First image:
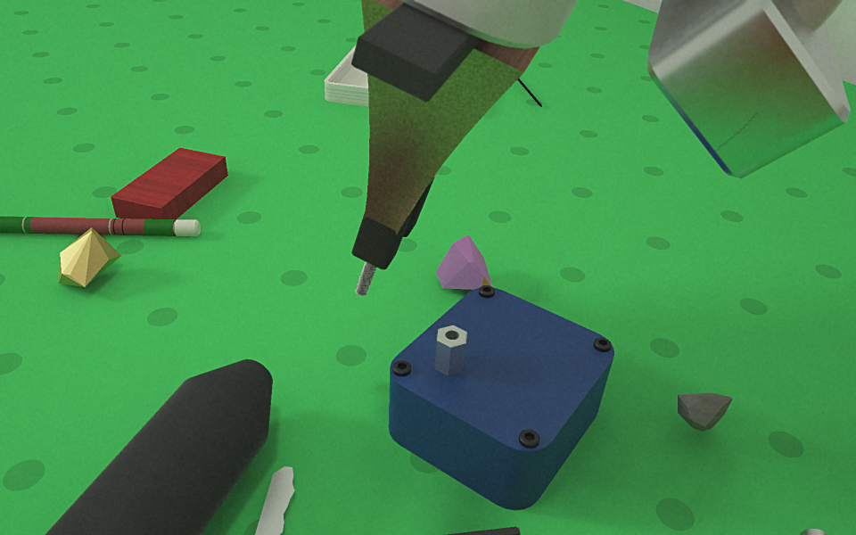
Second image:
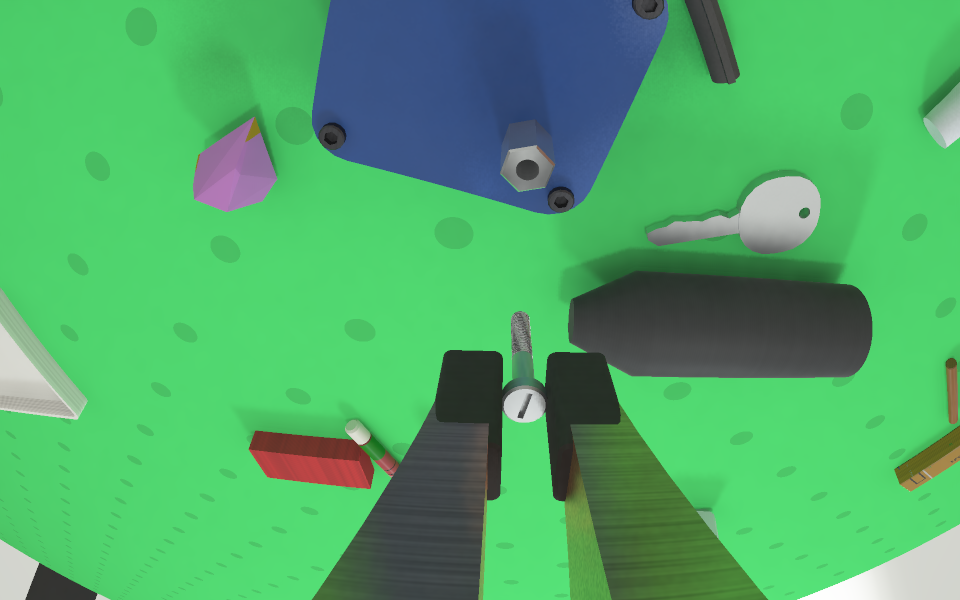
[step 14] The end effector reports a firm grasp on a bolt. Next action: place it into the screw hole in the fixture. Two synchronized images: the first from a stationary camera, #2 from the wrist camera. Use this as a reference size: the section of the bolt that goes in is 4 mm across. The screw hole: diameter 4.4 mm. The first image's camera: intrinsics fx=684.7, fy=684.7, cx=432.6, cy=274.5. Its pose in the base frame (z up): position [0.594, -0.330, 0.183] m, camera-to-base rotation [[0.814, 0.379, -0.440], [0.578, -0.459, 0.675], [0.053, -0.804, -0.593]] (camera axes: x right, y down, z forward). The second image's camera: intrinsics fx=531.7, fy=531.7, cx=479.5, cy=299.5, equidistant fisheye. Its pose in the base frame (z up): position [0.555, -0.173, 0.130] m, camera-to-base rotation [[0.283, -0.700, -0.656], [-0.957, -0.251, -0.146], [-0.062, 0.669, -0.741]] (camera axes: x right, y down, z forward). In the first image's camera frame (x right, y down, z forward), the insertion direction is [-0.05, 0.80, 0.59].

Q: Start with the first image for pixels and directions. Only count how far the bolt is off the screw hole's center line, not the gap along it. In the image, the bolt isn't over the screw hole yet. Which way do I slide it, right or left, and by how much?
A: Right, 29.2 mm
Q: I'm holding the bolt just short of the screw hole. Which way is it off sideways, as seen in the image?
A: Left.
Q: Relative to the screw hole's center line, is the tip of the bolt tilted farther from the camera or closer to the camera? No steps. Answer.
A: farther
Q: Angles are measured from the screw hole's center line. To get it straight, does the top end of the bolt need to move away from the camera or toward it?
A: Away
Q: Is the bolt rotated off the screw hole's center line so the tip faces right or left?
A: left
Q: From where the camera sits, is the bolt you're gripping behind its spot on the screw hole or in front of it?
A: Behind
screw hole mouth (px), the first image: (452, 335)
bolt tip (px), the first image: (361, 291)
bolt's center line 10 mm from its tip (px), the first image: (369, 269)
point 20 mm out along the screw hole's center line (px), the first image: (456, 284)
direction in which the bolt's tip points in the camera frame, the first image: [-0.32, 0.69, 0.65]
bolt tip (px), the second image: (520, 318)
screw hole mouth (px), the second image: (527, 170)
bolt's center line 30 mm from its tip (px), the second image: (524, 404)
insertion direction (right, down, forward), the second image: [0.06, -0.67, 0.74]
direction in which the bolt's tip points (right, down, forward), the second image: [0.04, -0.43, 0.90]
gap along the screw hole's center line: 0.80 cm
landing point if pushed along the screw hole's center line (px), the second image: (520, 293)
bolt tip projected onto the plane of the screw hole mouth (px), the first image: (361, 311)
